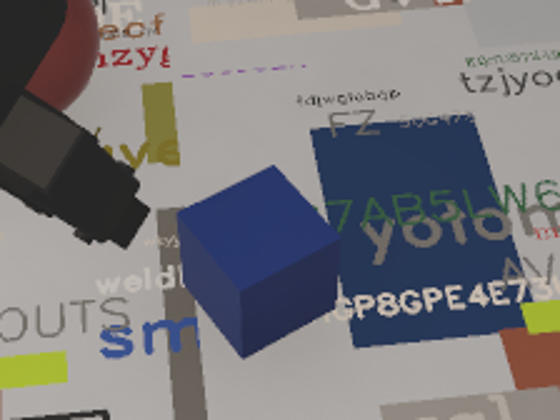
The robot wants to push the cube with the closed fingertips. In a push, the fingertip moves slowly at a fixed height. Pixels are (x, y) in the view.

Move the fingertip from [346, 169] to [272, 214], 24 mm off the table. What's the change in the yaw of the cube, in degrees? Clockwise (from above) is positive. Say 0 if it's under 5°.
-20
